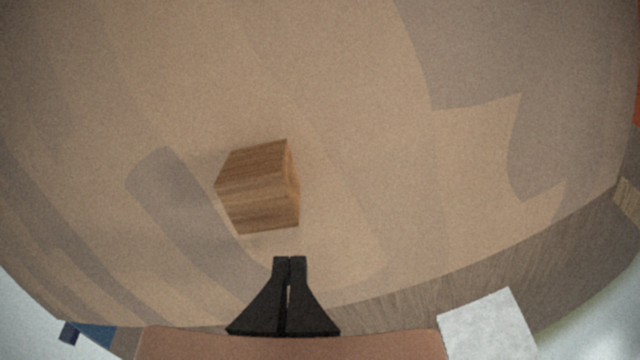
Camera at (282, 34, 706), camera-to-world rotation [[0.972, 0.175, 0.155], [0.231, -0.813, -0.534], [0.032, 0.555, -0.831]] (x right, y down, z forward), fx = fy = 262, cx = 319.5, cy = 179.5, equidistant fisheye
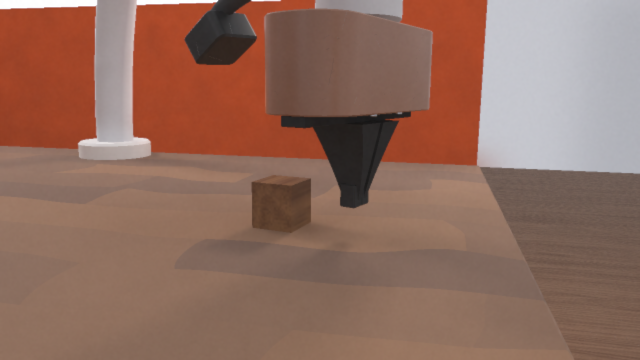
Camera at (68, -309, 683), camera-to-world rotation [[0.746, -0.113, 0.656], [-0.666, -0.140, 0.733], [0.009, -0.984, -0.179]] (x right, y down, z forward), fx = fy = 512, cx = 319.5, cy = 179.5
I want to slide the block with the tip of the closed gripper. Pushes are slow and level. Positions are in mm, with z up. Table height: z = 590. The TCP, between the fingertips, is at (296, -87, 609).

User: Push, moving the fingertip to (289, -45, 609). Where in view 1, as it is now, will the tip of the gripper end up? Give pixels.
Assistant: (289, 206)

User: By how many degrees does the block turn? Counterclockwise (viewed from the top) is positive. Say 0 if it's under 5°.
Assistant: 17

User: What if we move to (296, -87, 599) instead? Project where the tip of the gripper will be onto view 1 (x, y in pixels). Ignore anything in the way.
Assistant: (291, 247)

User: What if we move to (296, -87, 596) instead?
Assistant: (291, 244)
